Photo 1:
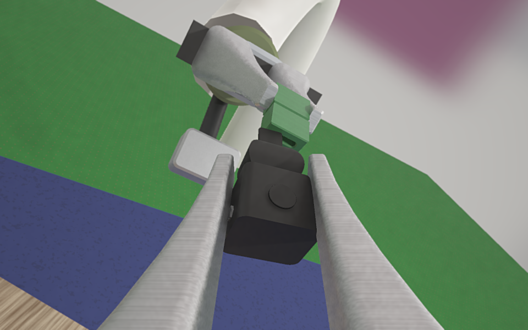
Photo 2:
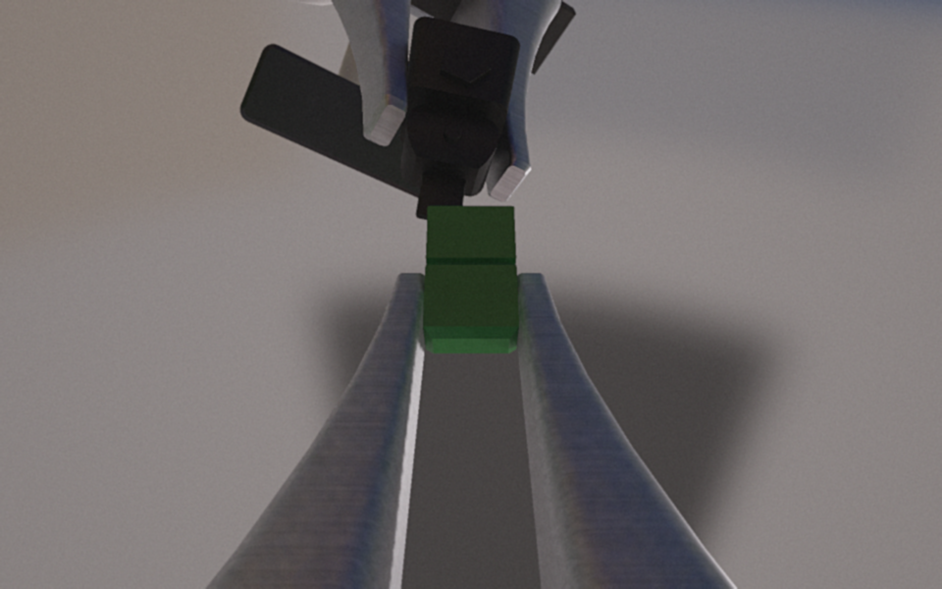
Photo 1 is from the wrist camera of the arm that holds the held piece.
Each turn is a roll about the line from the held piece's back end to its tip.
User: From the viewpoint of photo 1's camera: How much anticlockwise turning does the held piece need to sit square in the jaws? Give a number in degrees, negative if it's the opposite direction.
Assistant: 20
